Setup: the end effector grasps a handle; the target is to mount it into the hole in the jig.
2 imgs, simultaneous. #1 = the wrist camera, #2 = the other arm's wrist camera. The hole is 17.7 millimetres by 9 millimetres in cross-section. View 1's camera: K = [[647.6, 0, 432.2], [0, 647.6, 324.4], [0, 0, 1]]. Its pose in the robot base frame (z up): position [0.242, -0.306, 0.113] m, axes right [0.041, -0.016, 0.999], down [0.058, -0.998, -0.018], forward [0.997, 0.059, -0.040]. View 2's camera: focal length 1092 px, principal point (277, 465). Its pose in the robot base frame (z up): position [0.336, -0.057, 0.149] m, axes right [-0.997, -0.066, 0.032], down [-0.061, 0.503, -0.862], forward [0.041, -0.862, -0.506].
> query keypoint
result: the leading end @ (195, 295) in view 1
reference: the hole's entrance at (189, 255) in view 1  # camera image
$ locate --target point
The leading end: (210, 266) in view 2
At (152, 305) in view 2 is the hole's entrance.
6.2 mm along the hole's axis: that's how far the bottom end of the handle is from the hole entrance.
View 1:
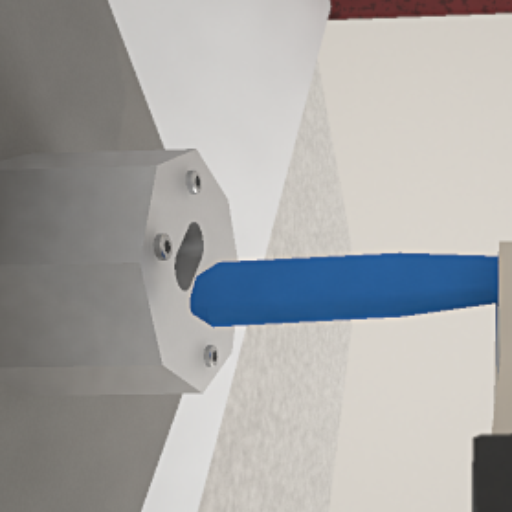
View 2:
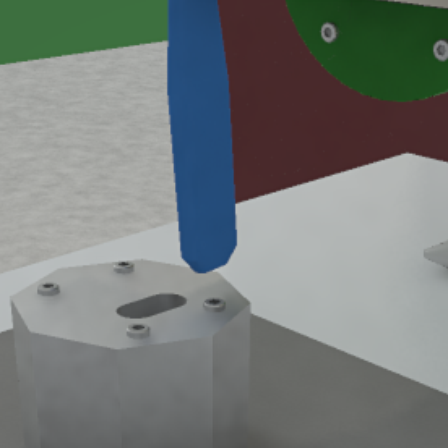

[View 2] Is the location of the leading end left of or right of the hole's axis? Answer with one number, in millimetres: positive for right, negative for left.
13.2
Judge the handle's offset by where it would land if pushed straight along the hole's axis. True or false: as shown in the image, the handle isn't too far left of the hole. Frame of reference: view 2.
True
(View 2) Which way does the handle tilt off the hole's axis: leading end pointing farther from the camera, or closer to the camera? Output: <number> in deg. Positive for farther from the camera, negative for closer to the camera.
2
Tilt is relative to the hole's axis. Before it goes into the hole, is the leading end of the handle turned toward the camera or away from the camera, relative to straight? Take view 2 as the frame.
away
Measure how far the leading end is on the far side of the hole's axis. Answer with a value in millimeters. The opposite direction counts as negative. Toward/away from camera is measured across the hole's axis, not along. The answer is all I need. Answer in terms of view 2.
7.9
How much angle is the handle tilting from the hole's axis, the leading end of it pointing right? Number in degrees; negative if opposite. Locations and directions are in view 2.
4
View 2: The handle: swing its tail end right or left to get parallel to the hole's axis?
right
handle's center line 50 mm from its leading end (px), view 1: (454, 281)
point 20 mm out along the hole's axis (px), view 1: (283, 253)
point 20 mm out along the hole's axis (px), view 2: (149, 218)
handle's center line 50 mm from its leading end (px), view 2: (194, 34)
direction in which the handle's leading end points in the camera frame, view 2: [0.03, 0.84, 0.54]
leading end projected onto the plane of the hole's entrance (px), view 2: (210, 292)
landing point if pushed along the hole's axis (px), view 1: (163, 295)
